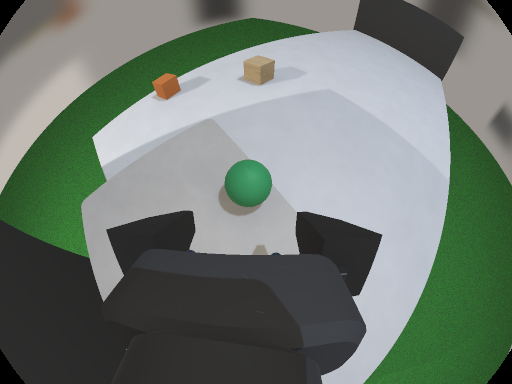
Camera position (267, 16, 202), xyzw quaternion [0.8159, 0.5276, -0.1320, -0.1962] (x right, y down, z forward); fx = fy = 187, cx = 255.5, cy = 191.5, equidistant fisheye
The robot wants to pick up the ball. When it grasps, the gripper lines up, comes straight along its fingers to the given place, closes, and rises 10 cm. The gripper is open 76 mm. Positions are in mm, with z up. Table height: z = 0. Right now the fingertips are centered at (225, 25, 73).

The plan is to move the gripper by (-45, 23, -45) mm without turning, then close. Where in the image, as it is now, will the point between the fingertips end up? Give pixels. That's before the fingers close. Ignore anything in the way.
(250, 189)

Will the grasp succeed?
Yes.

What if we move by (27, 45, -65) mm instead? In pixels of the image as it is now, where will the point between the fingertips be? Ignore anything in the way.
(297, 246)

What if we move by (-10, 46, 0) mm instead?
(292, 187)

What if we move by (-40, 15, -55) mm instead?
(246, 200)

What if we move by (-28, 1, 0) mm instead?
(231, 190)
